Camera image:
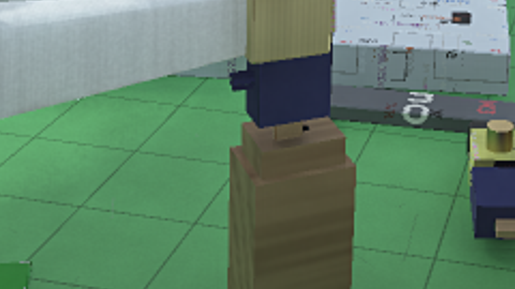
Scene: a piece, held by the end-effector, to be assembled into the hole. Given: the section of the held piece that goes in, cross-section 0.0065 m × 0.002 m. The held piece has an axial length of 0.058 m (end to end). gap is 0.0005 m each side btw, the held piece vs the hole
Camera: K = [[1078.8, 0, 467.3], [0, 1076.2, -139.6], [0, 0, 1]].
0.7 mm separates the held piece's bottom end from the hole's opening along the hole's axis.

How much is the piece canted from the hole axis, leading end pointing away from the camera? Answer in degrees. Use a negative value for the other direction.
0.0

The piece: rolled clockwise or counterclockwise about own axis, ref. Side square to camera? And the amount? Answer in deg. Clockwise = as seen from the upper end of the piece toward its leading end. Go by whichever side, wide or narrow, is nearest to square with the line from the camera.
Hard to tell from this view: probably between 7.0° counterclockwise and 41.0° counterclockwise. A closer look or another angle would help.

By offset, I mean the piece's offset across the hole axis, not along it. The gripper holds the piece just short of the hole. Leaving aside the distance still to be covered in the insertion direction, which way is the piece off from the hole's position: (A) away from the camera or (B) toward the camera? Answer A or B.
B

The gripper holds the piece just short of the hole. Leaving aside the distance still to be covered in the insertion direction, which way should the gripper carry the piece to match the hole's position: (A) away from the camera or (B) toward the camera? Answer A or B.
A

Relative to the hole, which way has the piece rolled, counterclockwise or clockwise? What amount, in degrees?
Hard to tell from this view: somewhere between 26.0° clockwise and 8.0° counterclockwise. A closer look or another angle would help.

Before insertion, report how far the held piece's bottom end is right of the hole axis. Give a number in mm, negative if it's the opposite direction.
-1

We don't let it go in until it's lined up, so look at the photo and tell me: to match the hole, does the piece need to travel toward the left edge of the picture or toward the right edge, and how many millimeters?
Toward the right edge, 1 mm

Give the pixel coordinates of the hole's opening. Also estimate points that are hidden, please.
[293, 129]

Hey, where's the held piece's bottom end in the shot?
[287, 136]

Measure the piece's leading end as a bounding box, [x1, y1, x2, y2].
[271, 132, 302, 141]

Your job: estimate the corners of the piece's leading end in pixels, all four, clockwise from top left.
[271, 137], [299, 132], [302, 136], [274, 141]

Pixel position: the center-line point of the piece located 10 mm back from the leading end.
[288, 95]

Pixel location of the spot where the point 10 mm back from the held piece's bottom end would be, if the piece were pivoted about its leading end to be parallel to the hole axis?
[288, 95]

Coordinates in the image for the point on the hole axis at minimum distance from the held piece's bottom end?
[293, 126]
